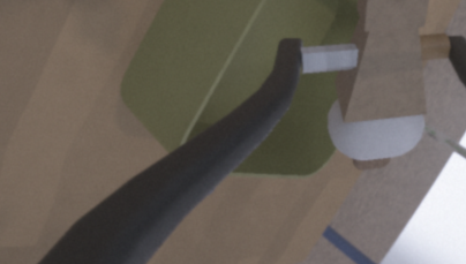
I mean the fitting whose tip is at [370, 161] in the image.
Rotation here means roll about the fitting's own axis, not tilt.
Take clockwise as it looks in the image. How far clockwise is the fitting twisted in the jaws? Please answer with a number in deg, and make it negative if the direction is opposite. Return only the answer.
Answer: -8
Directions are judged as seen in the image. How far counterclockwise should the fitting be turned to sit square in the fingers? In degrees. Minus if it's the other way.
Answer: -8
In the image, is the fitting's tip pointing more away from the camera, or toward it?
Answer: Away
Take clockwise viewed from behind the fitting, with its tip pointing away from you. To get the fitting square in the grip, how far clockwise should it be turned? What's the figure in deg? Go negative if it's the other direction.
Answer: 8
